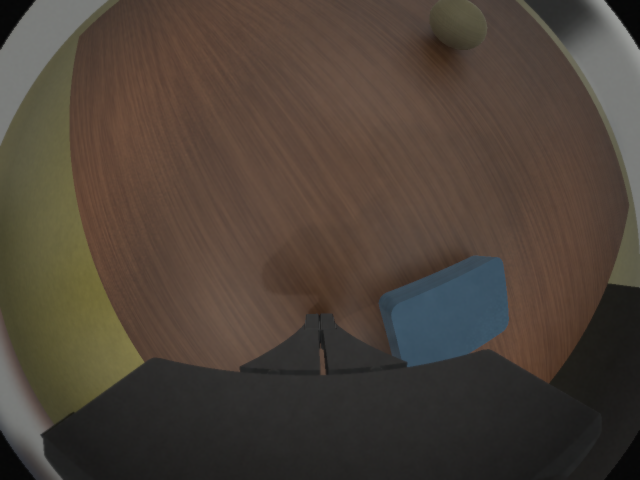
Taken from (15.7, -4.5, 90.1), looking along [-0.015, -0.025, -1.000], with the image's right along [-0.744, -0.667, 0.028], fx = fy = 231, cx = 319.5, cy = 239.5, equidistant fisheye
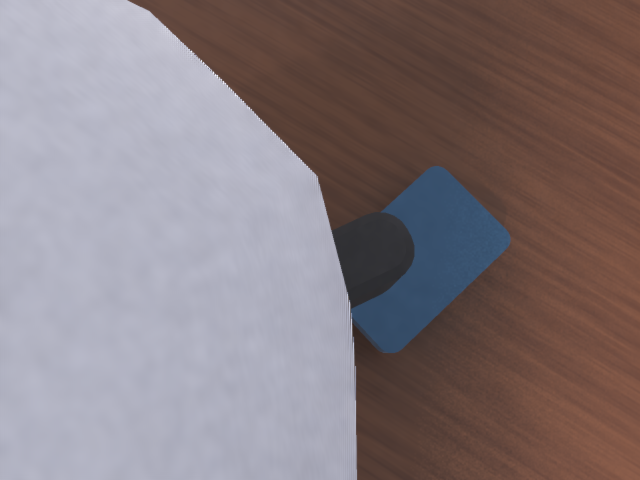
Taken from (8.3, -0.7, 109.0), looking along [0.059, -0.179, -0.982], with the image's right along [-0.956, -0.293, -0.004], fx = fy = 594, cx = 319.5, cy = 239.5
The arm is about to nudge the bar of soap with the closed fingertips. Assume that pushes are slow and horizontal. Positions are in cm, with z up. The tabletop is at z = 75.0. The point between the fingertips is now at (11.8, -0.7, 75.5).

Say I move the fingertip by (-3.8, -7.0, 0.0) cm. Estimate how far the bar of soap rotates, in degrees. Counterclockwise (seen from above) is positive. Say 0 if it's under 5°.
-28

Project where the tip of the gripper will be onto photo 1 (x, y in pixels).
(426, 280)

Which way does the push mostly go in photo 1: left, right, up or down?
right

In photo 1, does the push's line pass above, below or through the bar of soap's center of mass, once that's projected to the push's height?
Above it

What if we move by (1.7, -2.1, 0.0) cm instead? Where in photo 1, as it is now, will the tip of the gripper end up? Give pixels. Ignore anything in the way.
(321, 282)

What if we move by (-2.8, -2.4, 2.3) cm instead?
(383, 334)

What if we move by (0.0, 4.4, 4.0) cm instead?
(268, 397)
